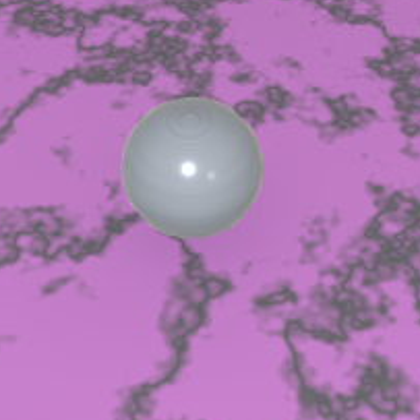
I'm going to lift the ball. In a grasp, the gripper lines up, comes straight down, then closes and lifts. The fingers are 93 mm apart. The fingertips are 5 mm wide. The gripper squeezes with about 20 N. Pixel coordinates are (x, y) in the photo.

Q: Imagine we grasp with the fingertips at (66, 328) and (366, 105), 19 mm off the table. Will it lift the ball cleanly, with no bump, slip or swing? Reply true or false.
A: false
